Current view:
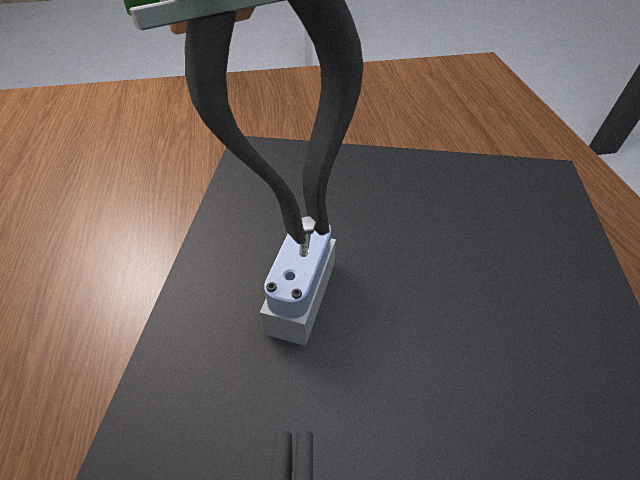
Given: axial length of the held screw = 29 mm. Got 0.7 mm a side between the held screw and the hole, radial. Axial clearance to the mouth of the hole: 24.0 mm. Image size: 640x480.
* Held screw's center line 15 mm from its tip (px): (305, 238)
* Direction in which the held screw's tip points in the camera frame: [-0.09, 0.52, 0.85]
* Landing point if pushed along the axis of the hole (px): (304, 279)

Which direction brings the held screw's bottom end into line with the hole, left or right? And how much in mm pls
8.1 mm left

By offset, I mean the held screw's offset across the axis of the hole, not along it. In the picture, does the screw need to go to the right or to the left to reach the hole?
It needs to go to the left.
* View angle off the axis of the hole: 36.2°
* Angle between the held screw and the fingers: 27.3°
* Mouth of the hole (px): (290, 275)

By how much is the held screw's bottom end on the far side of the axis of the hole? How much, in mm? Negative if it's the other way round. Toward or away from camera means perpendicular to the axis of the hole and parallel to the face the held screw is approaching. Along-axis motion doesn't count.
-3.8
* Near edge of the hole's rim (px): (290, 279)
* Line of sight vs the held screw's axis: 30.2°

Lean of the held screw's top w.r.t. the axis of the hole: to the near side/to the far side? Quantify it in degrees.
9.5° to the near side

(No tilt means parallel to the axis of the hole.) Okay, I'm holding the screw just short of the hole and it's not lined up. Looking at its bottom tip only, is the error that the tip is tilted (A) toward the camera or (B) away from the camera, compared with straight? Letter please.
B

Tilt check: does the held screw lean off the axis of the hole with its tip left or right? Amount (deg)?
4.7° left

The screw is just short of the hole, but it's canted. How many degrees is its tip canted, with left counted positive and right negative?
+4.7°
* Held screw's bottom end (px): (303, 253)
